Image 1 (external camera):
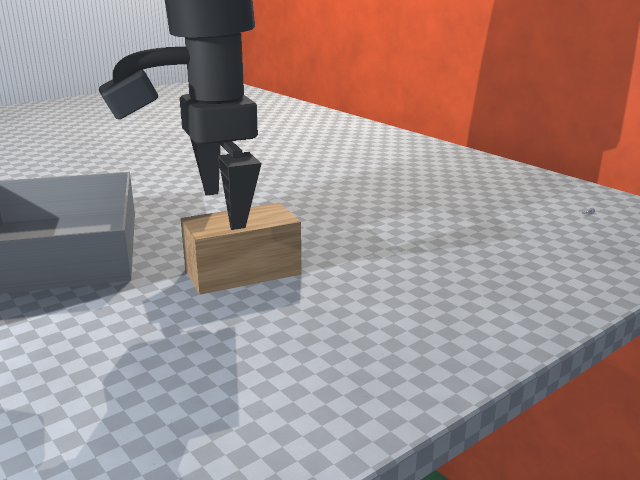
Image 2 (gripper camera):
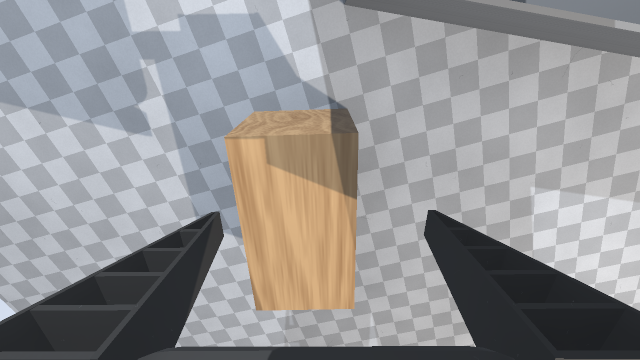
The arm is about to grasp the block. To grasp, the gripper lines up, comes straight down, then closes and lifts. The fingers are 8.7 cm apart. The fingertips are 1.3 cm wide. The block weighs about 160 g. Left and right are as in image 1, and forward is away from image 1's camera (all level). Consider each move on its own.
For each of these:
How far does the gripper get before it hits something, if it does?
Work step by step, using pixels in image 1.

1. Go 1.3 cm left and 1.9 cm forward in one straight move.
Path of the gripper's tip: (224, 210) to (212, 202)
Height above the table: 6.0 cm to 6.0 cm
Nothing is in the way.
Answer: All the way

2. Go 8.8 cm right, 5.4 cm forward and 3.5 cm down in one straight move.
Path of the gripper's tip: (224, 210) to (320, 223)
Height above the table: 6.0 cm to 2.5 cm
After 4.0 cm, a finger hits the block at (269, 227).
Answer: About 4.0 cm
